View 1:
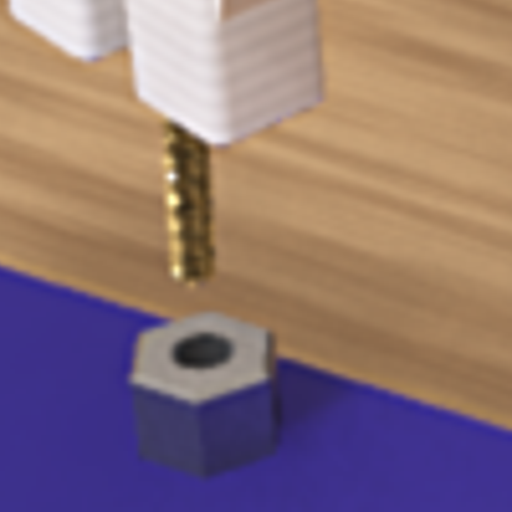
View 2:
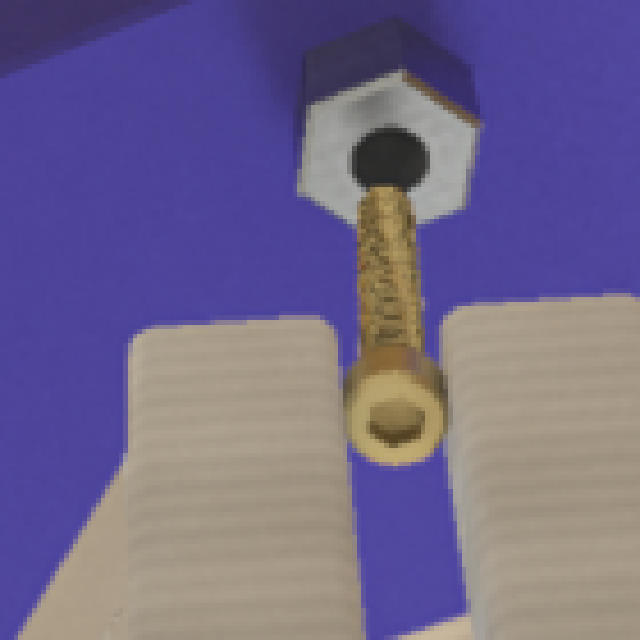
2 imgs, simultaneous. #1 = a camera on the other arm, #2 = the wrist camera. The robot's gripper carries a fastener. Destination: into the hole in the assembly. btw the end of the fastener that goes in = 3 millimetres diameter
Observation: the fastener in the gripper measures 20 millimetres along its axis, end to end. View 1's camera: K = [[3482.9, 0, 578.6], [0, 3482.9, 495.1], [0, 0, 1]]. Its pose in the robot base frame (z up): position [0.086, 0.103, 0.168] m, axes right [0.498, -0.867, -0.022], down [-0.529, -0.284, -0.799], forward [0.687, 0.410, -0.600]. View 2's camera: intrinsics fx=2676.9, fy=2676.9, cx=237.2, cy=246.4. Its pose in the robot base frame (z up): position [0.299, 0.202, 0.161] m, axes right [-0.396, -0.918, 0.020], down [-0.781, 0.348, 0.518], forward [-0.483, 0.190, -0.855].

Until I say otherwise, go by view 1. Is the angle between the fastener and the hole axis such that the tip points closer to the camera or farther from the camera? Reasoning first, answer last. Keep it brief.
Tip at (193, 275)
10 mm back along its center line: (186, 133)
If it were straight, that would be at (179, 140)
The difference has a component of 6.4 px farther from the camera
At about 8.25 px/mm, that's 6.4 / 8.25 = 0.8 mm
Its back end leans asin(0.8 / 10) = 5° that way, so its tip points closer to the camera
=> Closer
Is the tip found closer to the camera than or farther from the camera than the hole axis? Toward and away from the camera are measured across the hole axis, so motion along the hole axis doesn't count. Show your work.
View 1: tip at (193, 275), hole at (202, 351)
View 2: tip at (385, 211), hole at (389, 161)
Let g be the gap along the axis, d the offset away from view 1's camera, and s the offset to the right in view 1
s ≈ -0.1 mm
In view 1 it looks 4.9 mm out along the axis: 0.83 g + 0.56 d = 4.9
In view 2 it looks 2.4 mm out along the axis: 0.5 g - 0.52 d - 0.69 s = 2.4
Solving: g = 5.4 mm, d = 0.7 mm
=> Farther
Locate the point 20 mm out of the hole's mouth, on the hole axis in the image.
(174, 81)
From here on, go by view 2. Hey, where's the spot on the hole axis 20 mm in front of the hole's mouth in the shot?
(420, 380)
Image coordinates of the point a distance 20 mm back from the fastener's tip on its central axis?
(396, 416)
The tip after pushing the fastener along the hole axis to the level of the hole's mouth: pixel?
(377, 157)
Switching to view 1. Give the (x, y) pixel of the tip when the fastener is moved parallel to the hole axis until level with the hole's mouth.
(201, 345)
